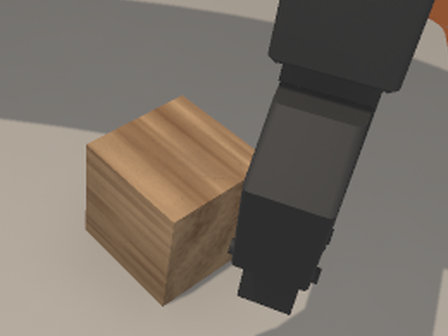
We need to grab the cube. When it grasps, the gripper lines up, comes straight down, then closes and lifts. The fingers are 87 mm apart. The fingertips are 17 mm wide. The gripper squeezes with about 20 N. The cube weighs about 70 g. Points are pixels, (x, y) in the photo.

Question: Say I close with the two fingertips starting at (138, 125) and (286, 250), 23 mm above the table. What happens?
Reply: It's held firmly, and lifts cleanly.
